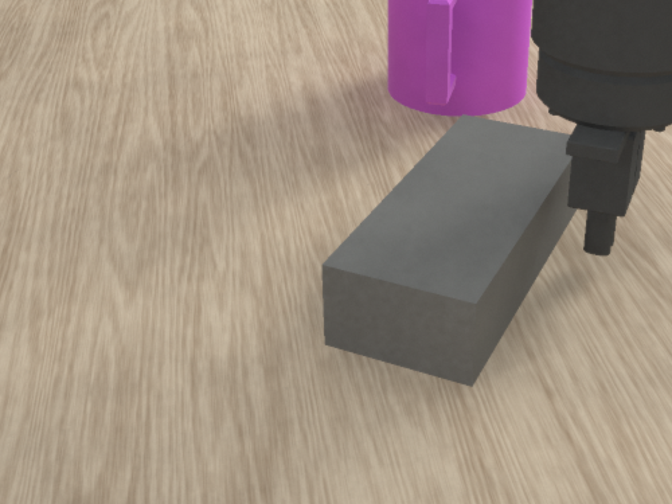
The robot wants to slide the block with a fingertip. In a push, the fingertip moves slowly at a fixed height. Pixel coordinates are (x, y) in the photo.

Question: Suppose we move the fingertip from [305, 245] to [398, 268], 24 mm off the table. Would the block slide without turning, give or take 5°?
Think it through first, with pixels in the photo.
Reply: In the photo, it goes mostly right.
The center of mass is at [467, 231]. Projected to the push's height, it's at [467, 221].
The push's line passes below the center of mass.
Pushing right, below the center of mass, turns it counterclockwise.
Answer: No
